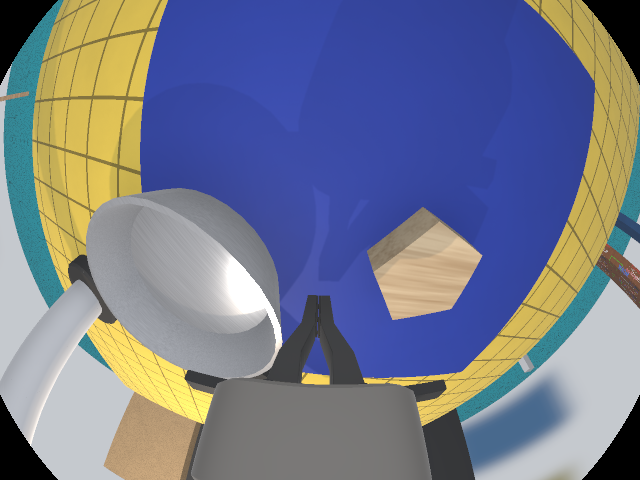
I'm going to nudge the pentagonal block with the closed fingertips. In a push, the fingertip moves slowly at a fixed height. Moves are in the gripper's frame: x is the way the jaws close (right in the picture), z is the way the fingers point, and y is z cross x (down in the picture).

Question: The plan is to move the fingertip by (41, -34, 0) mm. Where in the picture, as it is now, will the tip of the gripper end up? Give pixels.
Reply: (394, 262)

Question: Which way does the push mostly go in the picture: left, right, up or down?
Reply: right

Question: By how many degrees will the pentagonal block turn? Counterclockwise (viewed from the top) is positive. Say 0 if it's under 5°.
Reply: -24
